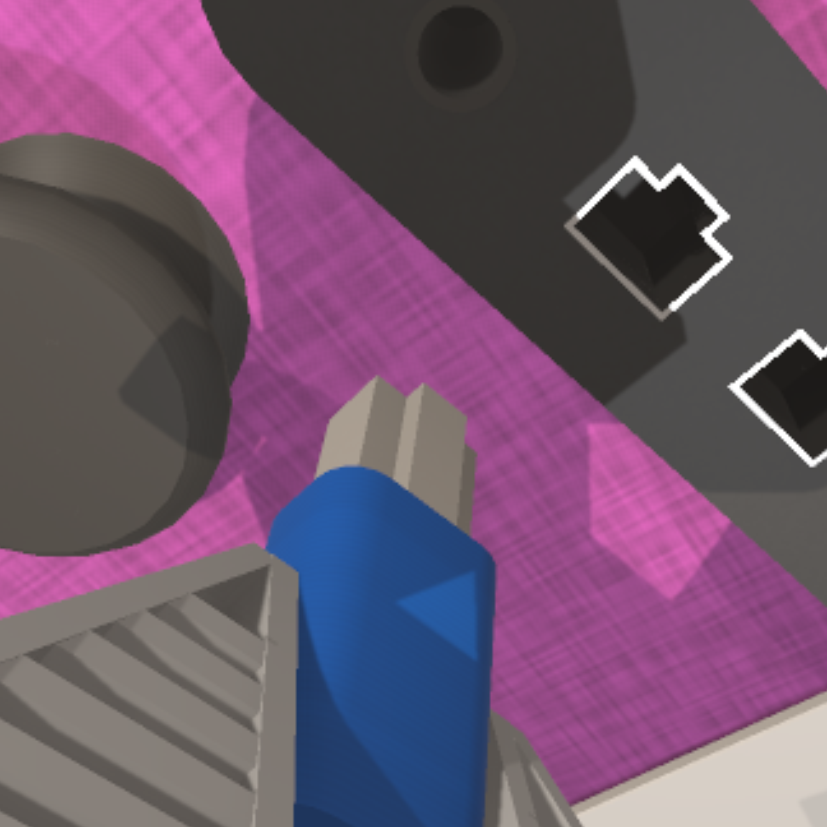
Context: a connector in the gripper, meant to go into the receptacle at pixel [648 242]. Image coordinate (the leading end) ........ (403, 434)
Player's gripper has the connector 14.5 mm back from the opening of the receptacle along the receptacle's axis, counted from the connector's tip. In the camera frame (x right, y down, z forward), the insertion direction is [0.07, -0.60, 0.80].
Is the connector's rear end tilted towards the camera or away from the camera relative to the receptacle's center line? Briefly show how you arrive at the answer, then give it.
If it were straight, the connector would be seen about 30° from end-on
It's seen about 37° from end-on
Its rear end leans 37 - 30 = 7° away from the camera, so its leading end points towards the camera
Answer: away
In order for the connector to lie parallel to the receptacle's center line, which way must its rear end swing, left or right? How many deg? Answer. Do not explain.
right, 3°
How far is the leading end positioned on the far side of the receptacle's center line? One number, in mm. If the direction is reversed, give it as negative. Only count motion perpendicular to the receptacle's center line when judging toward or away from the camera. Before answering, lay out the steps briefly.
Leading end at (403, 434), receptacle at (648, 242)
Gap along the axis ≈ 14.5 mm
Pushed straight in, it lands at (413, 361)
Its miss has a component of 94.1 px away from the camera
Scale that way ≈ 9.89 px/mm
Offset = 94.1 / 9.89 = 9.5 mm
Answer: +9.5
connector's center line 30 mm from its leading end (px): (360, 698)
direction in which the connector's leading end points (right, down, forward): [0.10, -0.68, 0.72]
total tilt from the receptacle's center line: 7°
